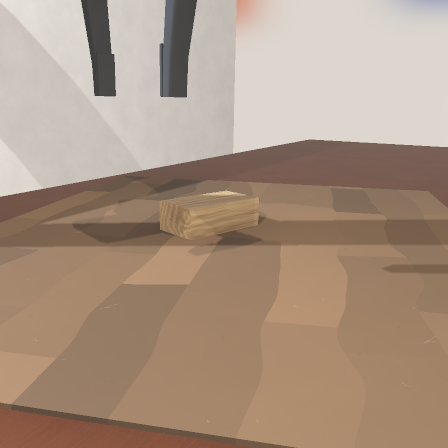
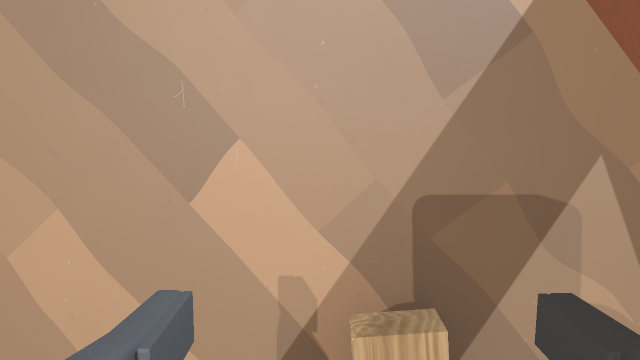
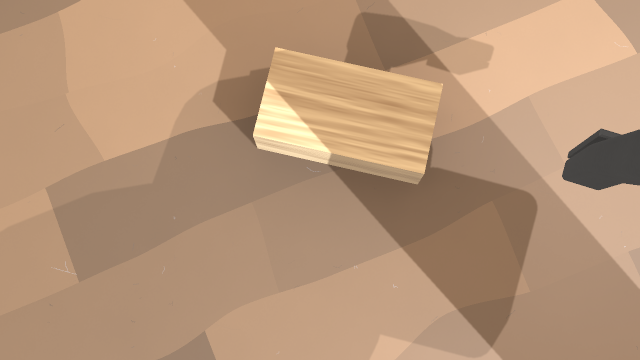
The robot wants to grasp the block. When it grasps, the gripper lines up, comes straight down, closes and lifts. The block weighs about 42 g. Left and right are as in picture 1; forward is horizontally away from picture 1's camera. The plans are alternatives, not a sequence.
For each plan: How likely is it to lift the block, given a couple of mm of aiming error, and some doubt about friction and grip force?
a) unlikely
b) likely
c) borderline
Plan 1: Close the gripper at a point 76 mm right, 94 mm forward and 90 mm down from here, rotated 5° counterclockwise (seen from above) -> b
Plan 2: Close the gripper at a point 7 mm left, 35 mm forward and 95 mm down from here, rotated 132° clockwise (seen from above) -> a
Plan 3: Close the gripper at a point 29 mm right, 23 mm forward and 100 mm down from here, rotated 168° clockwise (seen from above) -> a
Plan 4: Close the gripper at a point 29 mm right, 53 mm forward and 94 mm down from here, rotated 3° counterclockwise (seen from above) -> b
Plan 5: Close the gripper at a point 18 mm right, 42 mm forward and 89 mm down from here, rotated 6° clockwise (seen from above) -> a
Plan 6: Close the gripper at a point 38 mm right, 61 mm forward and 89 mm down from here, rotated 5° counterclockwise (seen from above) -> b
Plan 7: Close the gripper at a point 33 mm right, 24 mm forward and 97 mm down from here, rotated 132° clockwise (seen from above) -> a
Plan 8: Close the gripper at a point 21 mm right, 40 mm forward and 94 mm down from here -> c
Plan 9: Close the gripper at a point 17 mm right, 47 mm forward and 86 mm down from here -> b
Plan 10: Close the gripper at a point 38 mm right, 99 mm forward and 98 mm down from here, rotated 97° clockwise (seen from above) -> a
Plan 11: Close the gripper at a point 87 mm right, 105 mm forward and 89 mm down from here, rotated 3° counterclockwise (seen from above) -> a
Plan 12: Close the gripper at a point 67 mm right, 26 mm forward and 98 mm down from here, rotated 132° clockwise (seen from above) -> a
